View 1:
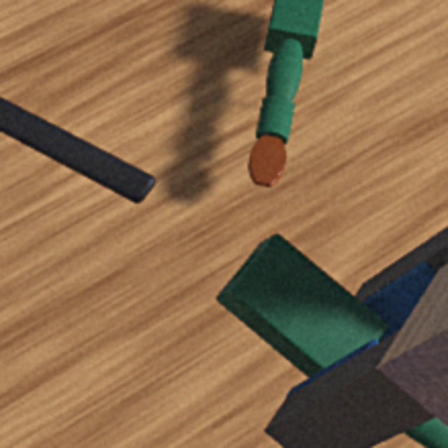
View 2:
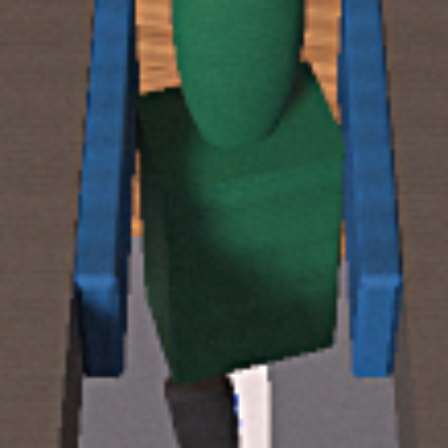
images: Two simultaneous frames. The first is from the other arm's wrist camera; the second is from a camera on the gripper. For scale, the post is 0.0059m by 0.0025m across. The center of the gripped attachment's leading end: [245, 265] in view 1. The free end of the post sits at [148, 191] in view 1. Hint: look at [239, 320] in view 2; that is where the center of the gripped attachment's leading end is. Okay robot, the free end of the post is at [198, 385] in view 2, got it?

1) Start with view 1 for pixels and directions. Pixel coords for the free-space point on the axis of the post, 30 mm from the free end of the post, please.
[320, 282]
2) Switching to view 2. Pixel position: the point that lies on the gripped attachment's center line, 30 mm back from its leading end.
[239, 30]
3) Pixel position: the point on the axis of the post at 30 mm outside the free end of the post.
[176, 272]
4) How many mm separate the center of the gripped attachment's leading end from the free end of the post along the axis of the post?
19 mm
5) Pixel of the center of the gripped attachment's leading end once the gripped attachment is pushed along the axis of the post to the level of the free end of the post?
[245, 386]
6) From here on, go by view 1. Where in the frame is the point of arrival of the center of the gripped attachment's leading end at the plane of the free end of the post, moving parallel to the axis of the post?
[136, 207]
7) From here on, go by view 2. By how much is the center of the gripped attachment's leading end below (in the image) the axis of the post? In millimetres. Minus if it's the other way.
0
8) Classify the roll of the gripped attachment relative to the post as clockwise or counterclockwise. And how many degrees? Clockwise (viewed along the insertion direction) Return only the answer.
Counterclockwise, 16°
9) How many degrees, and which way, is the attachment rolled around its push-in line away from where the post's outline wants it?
16° counterclockwise.
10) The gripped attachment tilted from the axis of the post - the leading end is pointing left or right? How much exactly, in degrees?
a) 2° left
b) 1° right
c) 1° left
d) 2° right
a
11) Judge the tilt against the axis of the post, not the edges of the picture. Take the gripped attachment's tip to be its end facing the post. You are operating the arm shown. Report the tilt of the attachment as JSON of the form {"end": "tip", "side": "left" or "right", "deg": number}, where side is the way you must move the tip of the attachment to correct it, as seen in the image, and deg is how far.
{"end": "tip", "side": "right", "deg": 2}
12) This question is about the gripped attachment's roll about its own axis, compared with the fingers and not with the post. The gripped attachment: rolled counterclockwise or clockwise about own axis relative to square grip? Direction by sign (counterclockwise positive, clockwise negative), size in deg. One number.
16
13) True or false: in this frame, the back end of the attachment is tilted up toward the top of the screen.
True
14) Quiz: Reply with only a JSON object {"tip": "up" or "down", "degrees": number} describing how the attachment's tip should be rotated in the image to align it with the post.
{"tip": "up", "degrees": 19}
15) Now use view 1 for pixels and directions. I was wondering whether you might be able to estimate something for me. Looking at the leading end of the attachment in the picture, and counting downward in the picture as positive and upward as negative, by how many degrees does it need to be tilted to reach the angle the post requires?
+12°
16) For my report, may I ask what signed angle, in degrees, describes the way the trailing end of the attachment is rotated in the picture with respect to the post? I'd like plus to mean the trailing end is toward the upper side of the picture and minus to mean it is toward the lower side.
-12°
